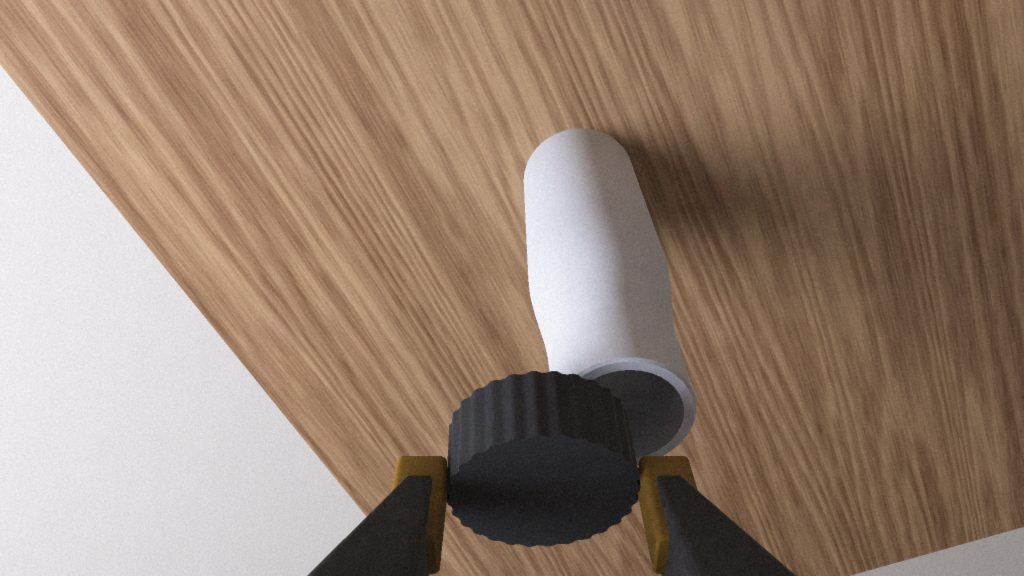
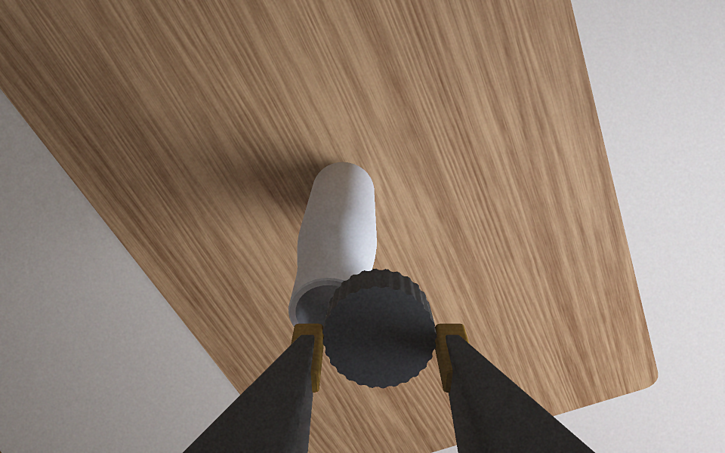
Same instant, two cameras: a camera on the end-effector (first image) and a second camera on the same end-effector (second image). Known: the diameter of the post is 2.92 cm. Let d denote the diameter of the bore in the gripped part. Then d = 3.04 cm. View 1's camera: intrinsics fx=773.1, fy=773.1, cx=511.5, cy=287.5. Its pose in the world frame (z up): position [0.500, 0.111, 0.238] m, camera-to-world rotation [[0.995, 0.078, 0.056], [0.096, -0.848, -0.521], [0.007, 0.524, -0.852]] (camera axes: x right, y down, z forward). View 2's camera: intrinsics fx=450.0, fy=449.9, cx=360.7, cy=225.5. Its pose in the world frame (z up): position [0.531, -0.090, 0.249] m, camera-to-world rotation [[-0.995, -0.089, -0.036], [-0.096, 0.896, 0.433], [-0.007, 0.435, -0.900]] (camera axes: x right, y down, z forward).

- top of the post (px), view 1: (625, 416)
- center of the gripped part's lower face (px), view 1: (539, 431)
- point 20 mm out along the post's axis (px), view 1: (639, 490)
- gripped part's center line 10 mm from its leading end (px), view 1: (542, 473)
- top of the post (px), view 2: (329, 313)
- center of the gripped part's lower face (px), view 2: (378, 317)
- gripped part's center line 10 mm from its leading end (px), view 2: (379, 331)
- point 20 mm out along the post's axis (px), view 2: (324, 352)
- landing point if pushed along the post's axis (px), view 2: (378, 311)
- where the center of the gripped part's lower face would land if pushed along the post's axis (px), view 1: (538, 421)
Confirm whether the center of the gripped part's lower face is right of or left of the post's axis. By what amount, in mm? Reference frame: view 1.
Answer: 17.5 mm left
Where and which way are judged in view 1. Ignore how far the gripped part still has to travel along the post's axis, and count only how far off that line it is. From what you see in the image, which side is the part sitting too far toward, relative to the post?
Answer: The left
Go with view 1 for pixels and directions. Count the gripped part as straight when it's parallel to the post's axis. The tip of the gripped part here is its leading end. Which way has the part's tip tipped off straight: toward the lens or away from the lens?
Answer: Toward the lens, by 10°.
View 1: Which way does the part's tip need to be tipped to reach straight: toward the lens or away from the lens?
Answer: Away from the lens, by 10°.
